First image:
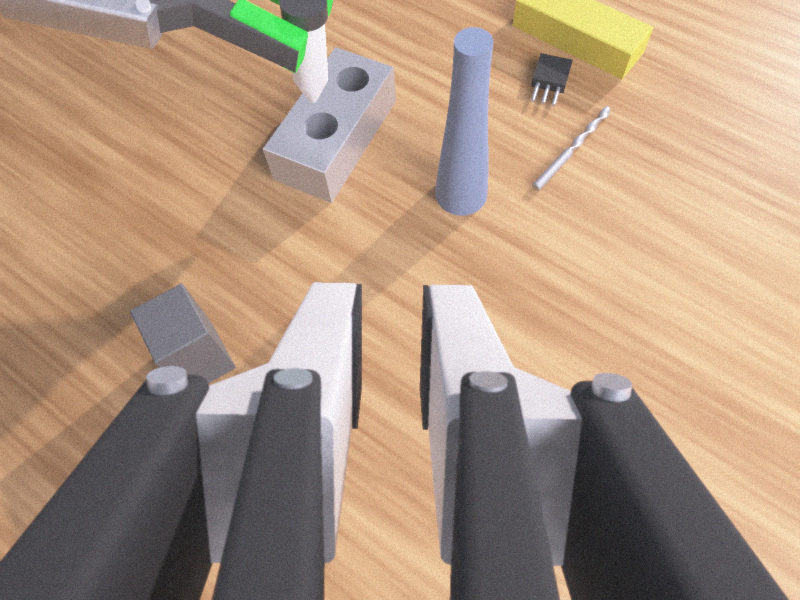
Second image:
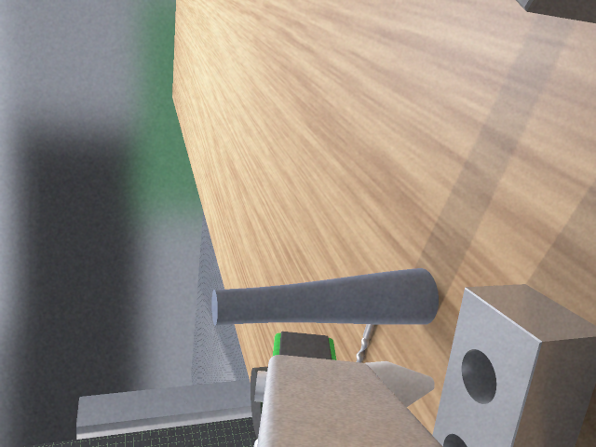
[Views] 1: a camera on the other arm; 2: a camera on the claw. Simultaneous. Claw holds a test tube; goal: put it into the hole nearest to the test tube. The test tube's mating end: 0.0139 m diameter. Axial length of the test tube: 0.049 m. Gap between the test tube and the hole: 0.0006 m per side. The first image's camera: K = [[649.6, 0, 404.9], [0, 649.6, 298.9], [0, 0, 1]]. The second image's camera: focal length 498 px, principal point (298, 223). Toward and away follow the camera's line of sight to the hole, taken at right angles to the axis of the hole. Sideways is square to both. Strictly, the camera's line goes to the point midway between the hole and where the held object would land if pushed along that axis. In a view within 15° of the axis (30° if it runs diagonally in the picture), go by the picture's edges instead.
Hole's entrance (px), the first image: (320, 125)
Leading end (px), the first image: (313, 99)
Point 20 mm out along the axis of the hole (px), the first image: (313, 93)
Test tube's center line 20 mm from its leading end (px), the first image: (309, 63)
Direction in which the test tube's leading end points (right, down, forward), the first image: [-0.06, 0.44, 0.90]
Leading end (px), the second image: (431, 383)
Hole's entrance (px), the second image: (478, 376)
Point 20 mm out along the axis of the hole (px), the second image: (417, 383)
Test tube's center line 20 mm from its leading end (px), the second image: (362, 390)
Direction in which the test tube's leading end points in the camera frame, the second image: [0.97, -0.02, 0.24]
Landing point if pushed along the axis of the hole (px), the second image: (480, 377)
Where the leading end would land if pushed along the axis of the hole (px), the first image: (318, 125)

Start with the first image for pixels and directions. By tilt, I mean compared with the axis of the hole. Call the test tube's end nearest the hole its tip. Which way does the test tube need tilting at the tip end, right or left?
Right

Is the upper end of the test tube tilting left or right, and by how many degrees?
Right, 5.0 degrees

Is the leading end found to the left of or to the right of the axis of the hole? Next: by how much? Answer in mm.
Left, 0.9 mm

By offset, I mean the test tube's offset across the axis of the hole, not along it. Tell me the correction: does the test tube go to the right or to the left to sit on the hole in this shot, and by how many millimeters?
To the right, 0.9 millimeters
